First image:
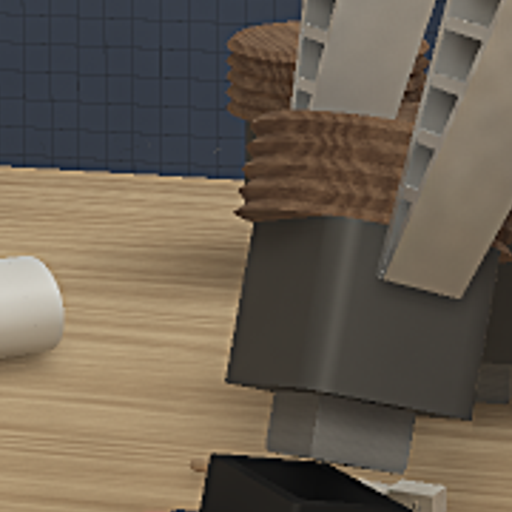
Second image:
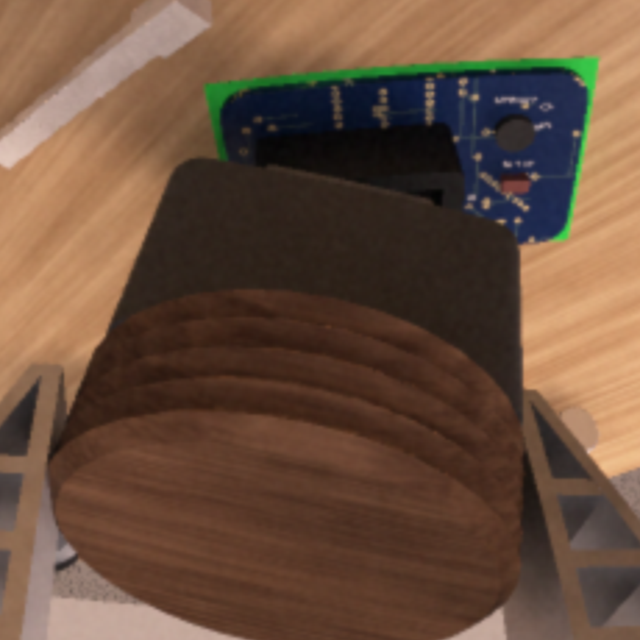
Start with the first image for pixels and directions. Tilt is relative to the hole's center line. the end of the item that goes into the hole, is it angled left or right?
right
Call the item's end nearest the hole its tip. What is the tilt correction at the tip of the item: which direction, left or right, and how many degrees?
Left, 2°
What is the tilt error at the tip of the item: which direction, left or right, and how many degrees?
Right, 2°
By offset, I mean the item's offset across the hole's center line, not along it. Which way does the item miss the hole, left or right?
right
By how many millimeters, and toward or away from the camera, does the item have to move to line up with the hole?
6.7 mm toward the camera.
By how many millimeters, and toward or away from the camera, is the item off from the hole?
6.7 mm away from the camera.
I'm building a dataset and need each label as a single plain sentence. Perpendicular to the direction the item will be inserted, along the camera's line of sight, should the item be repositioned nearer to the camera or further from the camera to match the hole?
It should be repositioned nearer to the camera.
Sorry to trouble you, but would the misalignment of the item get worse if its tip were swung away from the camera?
No
